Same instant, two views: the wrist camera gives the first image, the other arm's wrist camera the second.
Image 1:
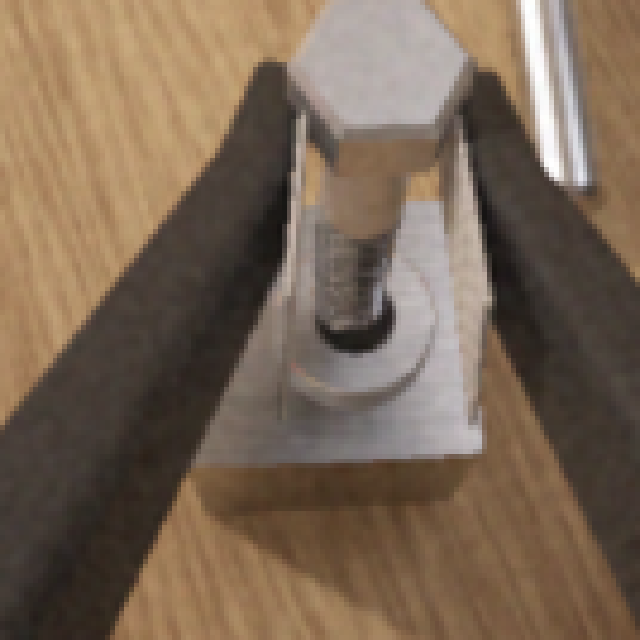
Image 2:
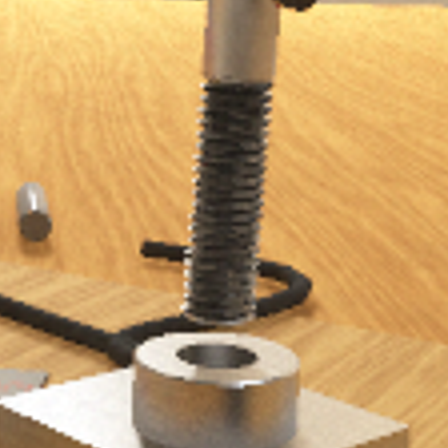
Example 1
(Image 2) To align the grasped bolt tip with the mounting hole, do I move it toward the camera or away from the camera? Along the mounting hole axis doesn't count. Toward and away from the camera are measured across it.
Toward
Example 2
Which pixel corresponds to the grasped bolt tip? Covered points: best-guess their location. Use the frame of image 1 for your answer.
(346, 297)
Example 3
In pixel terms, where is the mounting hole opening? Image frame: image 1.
(355, 316)
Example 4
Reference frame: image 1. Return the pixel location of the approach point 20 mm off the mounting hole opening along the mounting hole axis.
(362, 268)
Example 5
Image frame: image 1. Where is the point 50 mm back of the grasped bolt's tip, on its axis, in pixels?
(373, 130)
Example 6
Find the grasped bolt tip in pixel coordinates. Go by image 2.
(218, 316)
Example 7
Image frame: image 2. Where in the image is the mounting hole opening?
(217, 355)
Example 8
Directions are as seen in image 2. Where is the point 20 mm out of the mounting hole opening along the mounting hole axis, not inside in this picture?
(224, 212)
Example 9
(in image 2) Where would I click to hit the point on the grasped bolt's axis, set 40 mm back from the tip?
(242, 23)
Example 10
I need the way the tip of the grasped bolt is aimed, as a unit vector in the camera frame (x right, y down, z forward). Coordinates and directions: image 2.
[-0.07, 0.98, 0.20]
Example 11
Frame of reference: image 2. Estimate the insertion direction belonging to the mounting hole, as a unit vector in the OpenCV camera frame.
[-0.03, 0.98, 0.20]
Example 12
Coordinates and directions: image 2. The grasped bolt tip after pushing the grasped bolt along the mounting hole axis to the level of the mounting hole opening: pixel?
(216, 351)
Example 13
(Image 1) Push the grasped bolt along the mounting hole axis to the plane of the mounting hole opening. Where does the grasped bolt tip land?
(345, 308)
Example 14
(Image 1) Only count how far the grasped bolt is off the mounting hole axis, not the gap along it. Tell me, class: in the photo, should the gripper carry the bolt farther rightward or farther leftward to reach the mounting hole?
It should carry it farther rightward.
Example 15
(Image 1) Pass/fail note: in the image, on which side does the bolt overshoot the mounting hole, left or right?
Left
